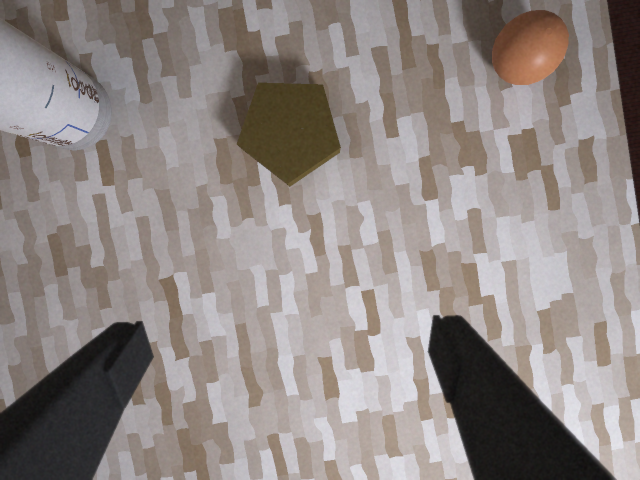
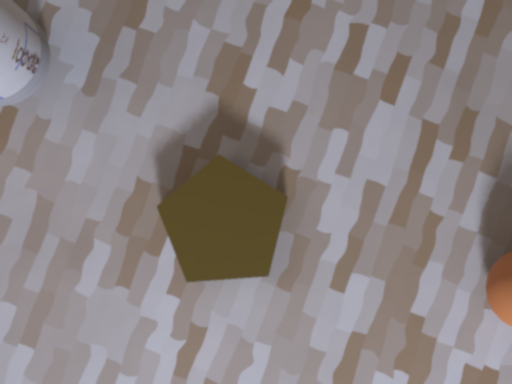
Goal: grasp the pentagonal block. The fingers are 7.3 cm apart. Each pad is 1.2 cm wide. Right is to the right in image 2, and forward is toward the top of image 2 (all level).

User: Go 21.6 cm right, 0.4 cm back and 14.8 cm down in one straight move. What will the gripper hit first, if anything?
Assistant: Nothing
